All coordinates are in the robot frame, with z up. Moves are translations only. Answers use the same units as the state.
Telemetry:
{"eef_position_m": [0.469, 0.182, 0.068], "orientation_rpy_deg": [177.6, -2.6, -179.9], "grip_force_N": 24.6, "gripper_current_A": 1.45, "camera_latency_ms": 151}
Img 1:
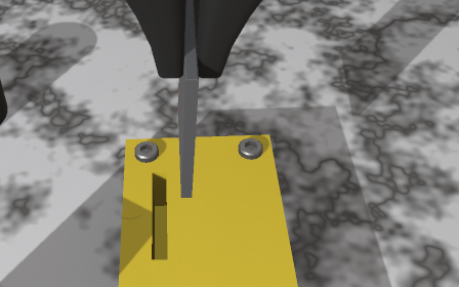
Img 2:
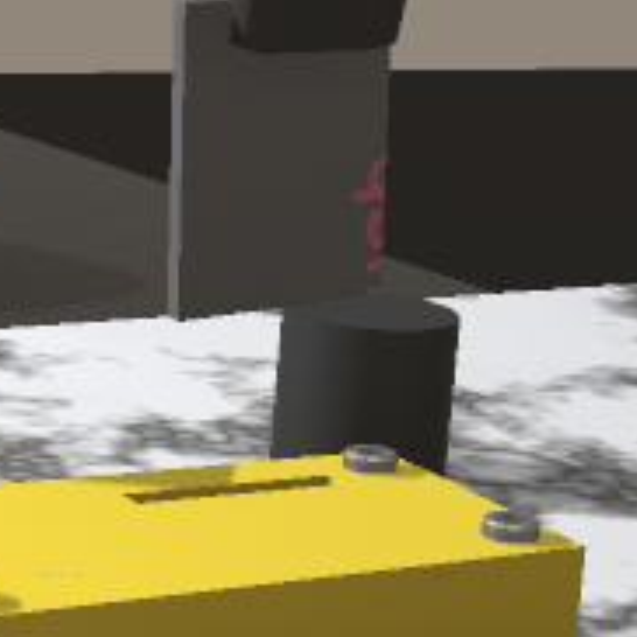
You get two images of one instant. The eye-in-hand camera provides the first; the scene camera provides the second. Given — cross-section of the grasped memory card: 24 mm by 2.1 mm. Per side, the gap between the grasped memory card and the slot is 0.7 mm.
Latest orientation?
[177.6, -2.6, -179.9]
